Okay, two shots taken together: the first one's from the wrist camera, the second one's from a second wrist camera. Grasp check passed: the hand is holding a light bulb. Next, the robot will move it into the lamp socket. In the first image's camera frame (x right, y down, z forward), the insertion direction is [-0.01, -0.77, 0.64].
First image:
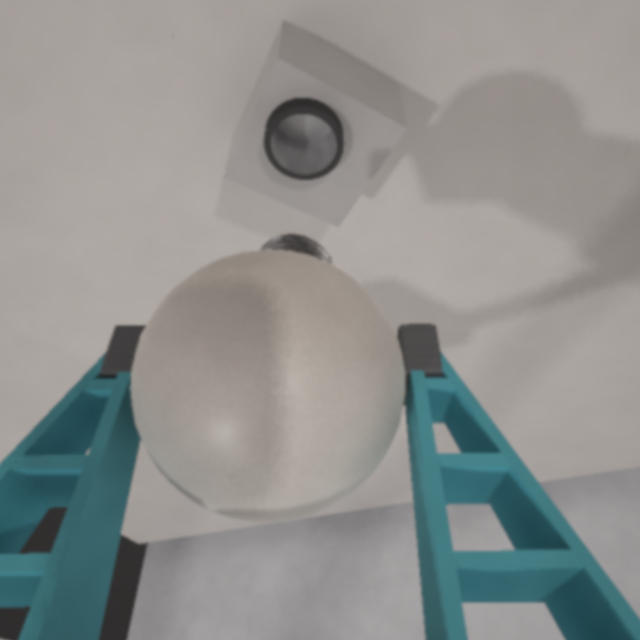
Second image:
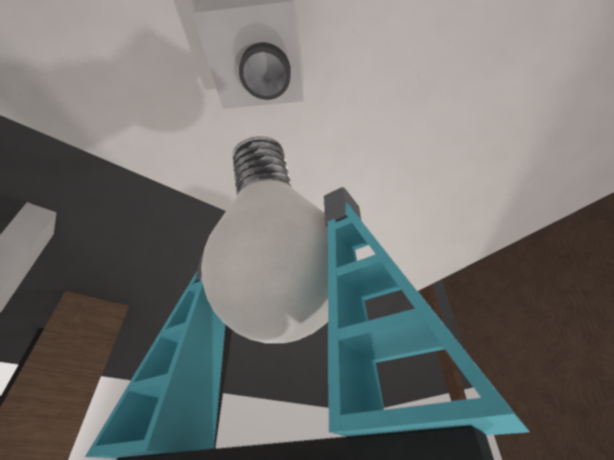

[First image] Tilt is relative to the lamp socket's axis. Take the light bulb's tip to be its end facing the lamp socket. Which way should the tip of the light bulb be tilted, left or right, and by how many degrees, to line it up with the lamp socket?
Left, 3.0 degrees
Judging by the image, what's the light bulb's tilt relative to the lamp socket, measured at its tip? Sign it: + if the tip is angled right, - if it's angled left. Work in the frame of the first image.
3.0°
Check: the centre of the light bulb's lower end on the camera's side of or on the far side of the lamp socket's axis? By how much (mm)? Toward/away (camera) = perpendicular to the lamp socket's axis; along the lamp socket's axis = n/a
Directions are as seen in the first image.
camera's side, 4.0 mm
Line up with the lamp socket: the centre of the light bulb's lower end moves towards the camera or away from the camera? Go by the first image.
away
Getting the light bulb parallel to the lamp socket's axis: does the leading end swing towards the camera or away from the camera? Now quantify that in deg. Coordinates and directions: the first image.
towards, 17.9 degrees
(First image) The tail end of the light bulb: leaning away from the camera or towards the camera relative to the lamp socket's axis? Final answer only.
towards
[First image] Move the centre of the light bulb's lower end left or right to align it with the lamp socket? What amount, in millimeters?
right, 1.0 mm
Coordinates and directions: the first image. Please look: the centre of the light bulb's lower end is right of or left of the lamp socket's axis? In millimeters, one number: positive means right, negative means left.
-1.0
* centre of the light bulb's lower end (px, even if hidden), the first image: (293, 269)
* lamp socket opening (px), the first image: (303, 145)
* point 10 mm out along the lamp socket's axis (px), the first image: (303, 158)
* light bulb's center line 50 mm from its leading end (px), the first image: (277, 357)
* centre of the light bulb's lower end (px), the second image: (258, 153)
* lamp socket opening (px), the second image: (264, 75)
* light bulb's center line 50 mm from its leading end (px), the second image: (273, 244)
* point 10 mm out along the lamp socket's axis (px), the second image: (263, 82)
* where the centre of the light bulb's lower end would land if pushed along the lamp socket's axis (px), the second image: (269, 79)
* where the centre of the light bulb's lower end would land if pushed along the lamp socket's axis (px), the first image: (301, 136)
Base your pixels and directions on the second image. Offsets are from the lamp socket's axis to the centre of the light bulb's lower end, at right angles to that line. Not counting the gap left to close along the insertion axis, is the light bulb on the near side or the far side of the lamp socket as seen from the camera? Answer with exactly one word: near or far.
far
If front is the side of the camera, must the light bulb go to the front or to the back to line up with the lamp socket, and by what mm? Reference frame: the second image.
To the front, 2.2 mm.
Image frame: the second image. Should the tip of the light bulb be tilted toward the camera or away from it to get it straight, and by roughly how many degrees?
Away from the camera, 11.2°
